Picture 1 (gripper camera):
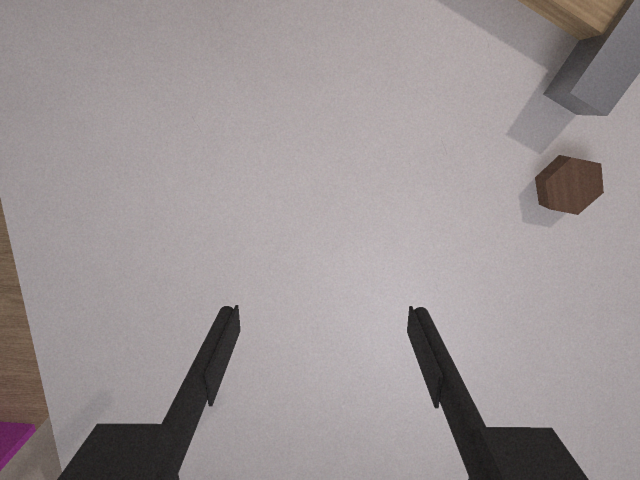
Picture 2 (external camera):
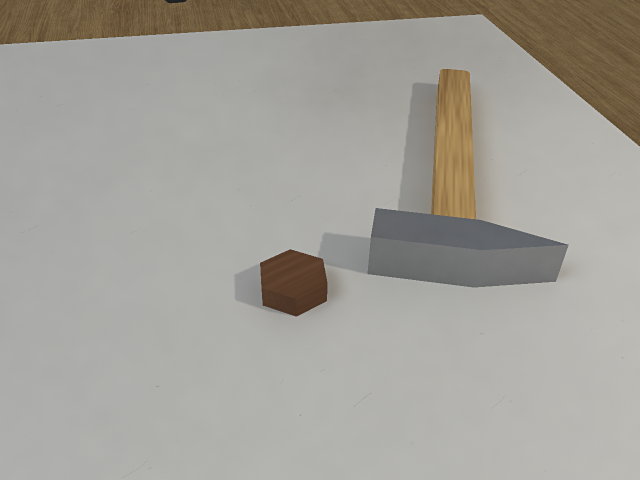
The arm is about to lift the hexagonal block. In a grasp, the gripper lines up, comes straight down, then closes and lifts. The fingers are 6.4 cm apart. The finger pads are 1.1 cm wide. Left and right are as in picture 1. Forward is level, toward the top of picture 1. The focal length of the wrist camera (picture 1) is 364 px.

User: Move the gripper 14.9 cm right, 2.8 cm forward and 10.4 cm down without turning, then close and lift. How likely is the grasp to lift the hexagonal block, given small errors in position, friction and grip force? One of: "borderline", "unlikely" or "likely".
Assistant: likely
